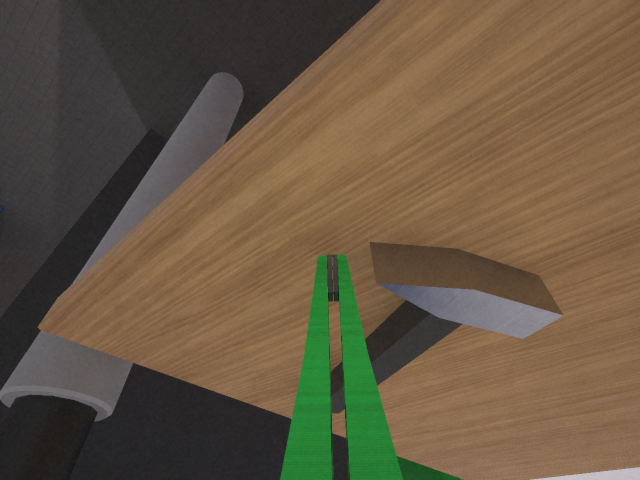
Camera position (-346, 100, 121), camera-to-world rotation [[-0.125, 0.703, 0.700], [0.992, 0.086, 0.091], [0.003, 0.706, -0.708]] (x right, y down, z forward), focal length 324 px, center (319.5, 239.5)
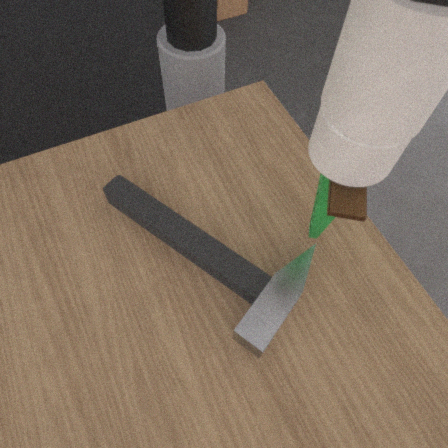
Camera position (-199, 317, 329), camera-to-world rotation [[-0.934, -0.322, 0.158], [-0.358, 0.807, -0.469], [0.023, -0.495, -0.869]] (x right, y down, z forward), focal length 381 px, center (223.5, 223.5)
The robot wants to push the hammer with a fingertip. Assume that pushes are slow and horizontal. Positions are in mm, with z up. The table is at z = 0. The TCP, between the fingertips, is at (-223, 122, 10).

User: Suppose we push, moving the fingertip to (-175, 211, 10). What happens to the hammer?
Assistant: It slides, and turns counterclockwise by about 40° (seen from above).

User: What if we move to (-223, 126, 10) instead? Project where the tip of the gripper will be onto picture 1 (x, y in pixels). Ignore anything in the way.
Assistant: (340, 259)
